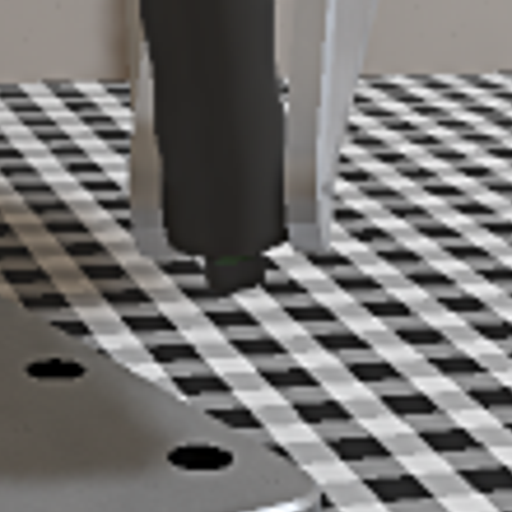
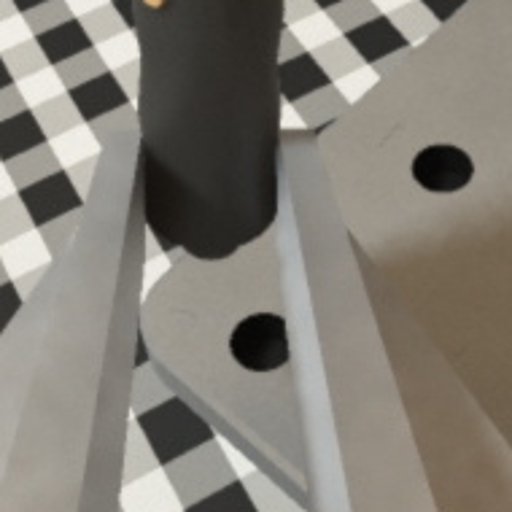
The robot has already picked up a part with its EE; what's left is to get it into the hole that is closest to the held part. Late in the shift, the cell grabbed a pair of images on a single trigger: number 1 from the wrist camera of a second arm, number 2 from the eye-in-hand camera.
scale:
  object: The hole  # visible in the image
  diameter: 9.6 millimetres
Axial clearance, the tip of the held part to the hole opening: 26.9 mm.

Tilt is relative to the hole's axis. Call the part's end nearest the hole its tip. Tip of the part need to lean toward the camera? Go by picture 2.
No
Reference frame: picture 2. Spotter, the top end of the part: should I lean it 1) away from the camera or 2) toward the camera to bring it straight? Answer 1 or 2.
2
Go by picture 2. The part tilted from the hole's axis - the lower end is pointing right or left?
left
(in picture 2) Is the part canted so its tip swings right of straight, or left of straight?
Left
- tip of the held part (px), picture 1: (236, 280)
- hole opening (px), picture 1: (200, 457)
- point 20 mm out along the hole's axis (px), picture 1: (206, 326)
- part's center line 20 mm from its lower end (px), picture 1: (221, 143)
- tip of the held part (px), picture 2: (211, 237)
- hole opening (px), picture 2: (262, 341)
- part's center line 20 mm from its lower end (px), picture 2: (209, 124)
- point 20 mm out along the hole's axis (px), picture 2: (246, 261)
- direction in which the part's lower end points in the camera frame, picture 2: [0.01, 0.82, 0.58]
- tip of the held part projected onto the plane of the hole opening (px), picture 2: (236, 347)
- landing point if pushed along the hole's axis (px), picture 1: (227, 458)
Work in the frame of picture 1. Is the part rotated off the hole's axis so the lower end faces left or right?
right
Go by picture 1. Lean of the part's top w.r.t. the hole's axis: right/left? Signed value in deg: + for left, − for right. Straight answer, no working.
8
